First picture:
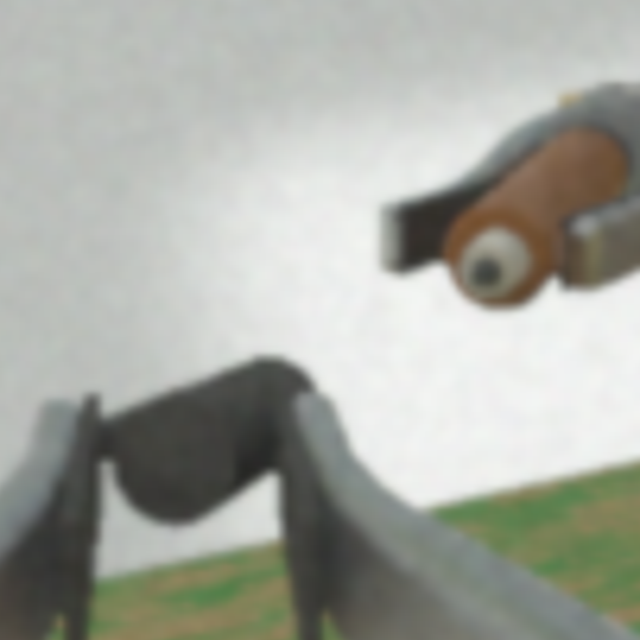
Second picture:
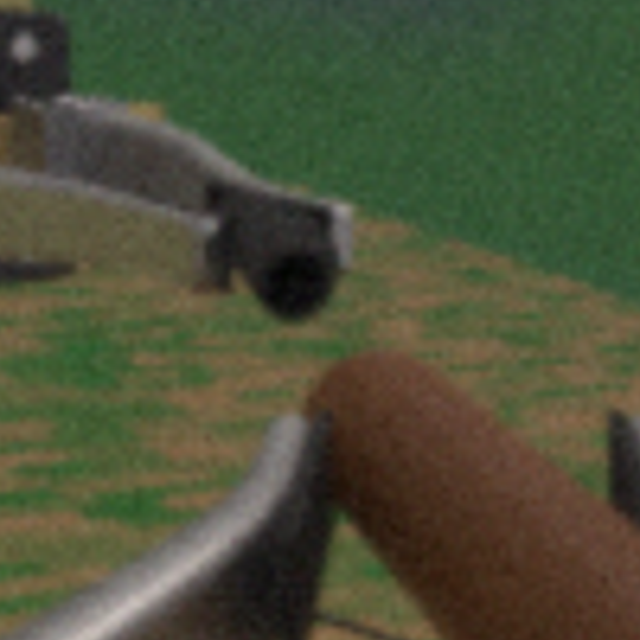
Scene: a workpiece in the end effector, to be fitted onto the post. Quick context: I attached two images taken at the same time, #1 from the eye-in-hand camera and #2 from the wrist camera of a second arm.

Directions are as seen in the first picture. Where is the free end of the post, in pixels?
(479, 280)
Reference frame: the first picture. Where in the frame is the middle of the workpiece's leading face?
(271, 409)
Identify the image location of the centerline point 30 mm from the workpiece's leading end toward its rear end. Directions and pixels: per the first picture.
(173, 461)
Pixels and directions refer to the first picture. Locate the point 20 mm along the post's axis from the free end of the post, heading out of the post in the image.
(446, 314)
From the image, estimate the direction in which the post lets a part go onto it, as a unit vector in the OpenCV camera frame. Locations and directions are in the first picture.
[0.34, -0.18, 0.92]
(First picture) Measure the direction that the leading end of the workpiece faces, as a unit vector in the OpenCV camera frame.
[0.31, -0.06, 0.95]
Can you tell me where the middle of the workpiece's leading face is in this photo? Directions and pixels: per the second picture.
(296, 284)
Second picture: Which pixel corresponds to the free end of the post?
(344, 394)
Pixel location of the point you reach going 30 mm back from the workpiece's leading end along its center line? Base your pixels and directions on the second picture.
(249, 224)
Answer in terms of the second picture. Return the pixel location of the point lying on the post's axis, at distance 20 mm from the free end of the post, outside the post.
(303, 353)
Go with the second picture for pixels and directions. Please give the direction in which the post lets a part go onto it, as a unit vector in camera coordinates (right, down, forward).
[0.24, 0.15, -0.96]
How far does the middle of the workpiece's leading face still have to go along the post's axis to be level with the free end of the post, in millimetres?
62.8 mm
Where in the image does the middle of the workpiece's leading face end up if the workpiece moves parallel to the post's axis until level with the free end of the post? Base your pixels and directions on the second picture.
(423, 390)
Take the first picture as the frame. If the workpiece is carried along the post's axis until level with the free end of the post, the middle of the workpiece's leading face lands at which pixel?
(416, 278)
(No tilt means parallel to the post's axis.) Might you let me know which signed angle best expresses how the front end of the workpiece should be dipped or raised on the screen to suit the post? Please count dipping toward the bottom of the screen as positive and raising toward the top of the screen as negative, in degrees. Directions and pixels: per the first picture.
-7°
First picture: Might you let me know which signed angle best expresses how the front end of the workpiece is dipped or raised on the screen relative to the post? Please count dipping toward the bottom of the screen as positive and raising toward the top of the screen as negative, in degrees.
+7°
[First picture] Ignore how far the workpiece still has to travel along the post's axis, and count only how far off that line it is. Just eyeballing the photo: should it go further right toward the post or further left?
It should go further right.
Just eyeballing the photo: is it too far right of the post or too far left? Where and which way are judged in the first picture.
It's too far left.
